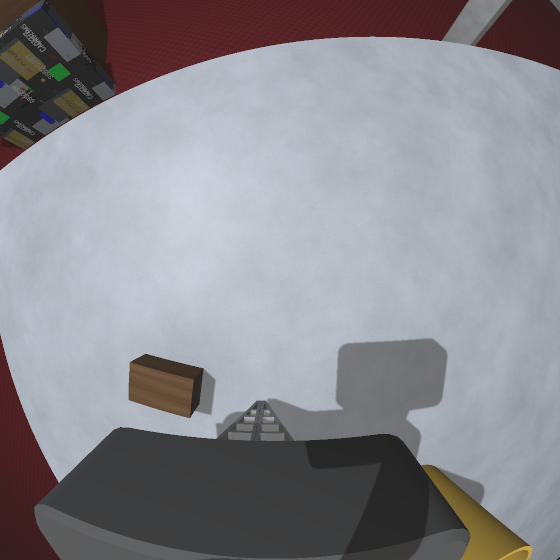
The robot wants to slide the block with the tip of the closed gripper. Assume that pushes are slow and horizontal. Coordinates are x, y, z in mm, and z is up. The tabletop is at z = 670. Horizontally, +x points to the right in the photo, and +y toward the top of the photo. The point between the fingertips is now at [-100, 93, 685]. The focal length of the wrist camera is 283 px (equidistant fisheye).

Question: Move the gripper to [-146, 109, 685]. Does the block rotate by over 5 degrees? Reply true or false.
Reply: true

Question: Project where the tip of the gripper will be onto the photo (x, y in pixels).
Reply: [184, 381]

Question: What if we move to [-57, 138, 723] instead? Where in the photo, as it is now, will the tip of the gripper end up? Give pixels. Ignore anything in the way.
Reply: [356, 351]

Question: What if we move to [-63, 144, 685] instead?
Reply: [327, 325]
